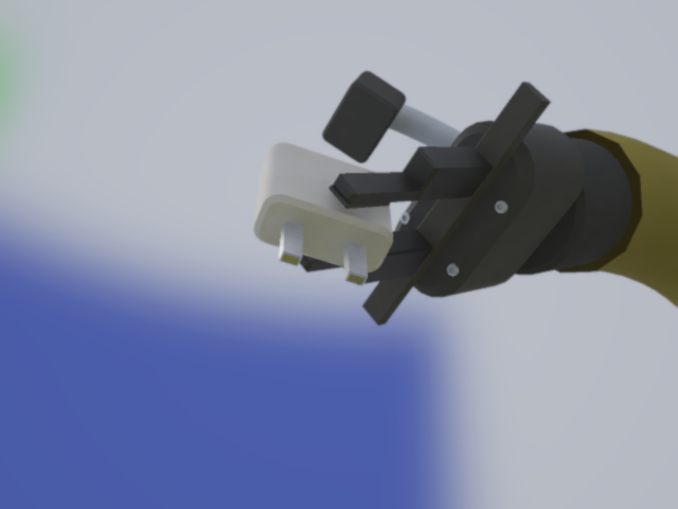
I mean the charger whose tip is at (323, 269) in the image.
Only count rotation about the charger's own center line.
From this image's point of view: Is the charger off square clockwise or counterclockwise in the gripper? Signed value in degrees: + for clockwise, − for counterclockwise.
-7.3
